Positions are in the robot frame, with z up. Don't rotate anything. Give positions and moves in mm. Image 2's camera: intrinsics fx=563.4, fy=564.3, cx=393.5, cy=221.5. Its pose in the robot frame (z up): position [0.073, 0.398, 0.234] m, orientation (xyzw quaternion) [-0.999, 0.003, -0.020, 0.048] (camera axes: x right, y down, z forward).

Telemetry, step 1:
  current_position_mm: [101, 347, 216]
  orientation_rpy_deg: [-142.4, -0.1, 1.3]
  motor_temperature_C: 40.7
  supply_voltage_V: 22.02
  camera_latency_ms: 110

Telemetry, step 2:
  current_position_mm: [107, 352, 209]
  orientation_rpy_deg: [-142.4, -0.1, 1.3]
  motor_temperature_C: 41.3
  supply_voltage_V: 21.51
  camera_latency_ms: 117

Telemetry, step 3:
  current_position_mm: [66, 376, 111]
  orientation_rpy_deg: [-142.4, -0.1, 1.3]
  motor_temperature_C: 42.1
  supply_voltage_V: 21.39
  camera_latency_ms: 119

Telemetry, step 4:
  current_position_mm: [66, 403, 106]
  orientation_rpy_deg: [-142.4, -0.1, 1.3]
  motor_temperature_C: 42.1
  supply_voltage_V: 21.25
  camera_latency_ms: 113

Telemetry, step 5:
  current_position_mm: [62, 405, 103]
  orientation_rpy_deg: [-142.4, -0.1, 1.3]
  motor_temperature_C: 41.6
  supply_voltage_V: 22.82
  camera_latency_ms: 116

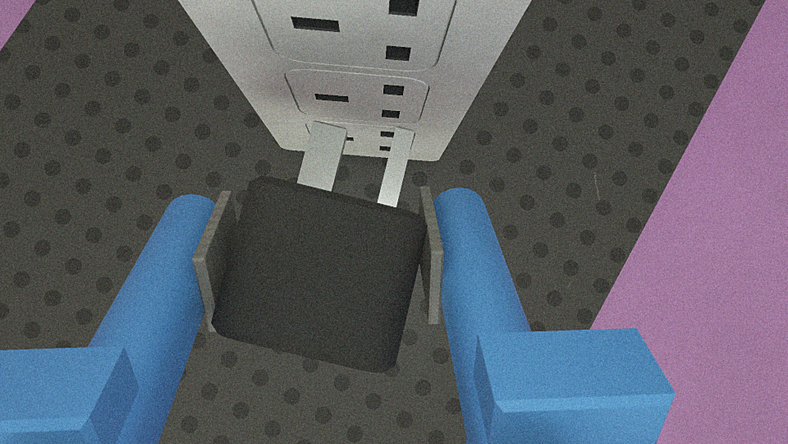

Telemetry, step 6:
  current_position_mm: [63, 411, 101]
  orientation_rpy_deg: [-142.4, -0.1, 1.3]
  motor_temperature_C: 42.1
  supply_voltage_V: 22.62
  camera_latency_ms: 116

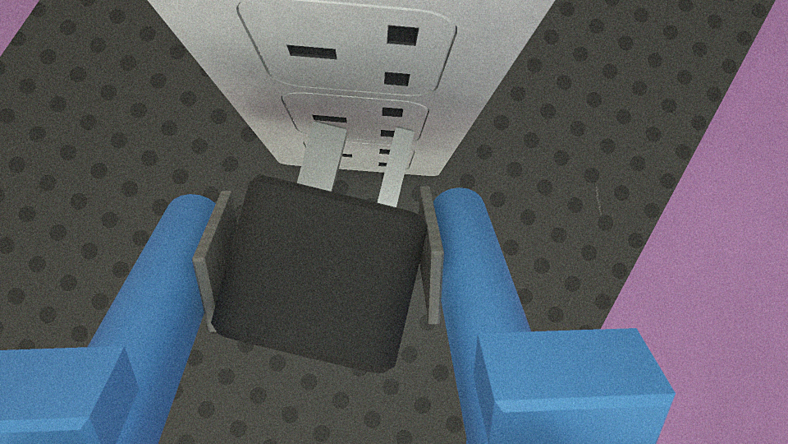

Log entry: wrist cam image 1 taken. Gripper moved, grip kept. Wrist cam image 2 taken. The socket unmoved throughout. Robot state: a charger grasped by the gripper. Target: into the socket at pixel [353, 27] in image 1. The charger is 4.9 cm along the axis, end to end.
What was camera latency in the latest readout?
116 ms

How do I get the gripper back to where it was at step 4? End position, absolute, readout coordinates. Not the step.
[66, 403, 106]
